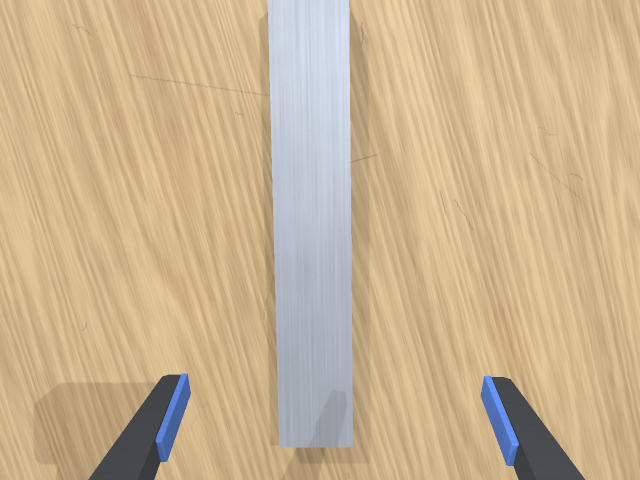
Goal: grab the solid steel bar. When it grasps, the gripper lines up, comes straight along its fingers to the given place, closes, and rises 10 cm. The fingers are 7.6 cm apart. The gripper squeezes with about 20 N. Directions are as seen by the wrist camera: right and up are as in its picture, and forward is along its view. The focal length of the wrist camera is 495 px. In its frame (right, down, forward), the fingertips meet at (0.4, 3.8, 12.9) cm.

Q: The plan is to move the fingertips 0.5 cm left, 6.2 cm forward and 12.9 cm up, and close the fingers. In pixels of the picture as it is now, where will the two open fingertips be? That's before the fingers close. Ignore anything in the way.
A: (219, 4) and (416, 2)

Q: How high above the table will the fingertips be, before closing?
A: 4.0 cm

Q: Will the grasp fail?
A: Yes.
